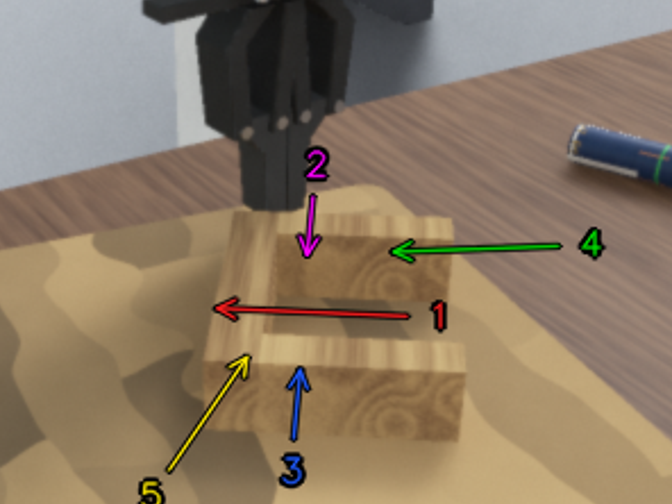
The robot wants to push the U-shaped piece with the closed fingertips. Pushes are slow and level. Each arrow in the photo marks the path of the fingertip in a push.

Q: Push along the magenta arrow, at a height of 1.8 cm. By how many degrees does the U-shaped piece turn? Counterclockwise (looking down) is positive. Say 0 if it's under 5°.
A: 0
